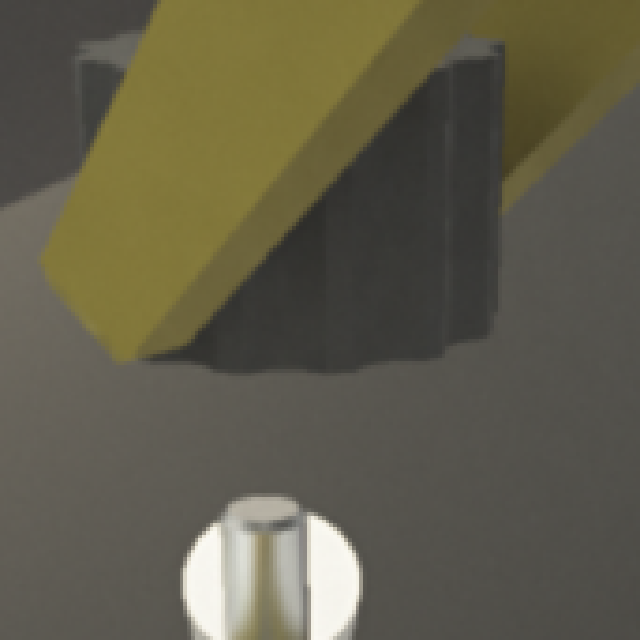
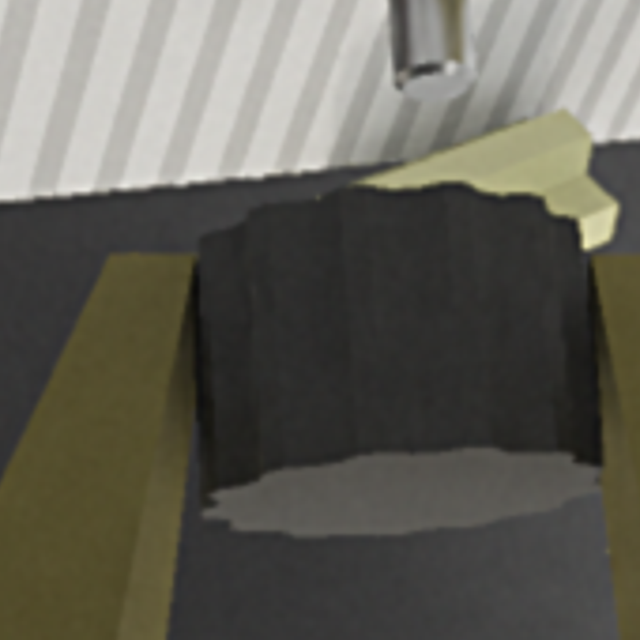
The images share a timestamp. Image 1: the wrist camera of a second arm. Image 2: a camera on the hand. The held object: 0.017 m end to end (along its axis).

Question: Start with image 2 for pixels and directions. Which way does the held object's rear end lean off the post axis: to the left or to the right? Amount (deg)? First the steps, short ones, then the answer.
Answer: Leading end at (387, 252)
10 mm back along its center line: (398, 392)
If it were straight, that would be at (397, 392)
The difference has a component of 0.6 px to the right
At about 14.83 px/mm, that's 0.6 / 14.83 = 0.0 mm
Its rear end leans asin(0.0 / 10) = 0° that way
So: 0°

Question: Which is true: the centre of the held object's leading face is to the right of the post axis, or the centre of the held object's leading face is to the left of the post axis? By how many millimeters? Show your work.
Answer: Leading end at (387, 252), post at (436, 87)
Gap along the axis ≈ 12.0 mm
Pushed straight on, it lands at (374, 92)
Its miss has a component of 61.2 px to the left
Scale that way ≈ 14.08 px/mm
Offset = 61.2 / 14.08 = 4.3 mm
So: Left, 4.3 mm
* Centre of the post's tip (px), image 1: (263, 508)
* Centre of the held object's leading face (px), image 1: (293, 316)
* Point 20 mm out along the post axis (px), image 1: (255, 207)
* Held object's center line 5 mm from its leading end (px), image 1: (292, 241)
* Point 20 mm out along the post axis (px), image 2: (459, 358)
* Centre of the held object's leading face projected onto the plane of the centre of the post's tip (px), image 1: (296, 489)

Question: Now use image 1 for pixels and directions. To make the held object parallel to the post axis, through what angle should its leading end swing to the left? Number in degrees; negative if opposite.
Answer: 0

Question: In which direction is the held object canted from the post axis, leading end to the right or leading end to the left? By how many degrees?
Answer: 0°
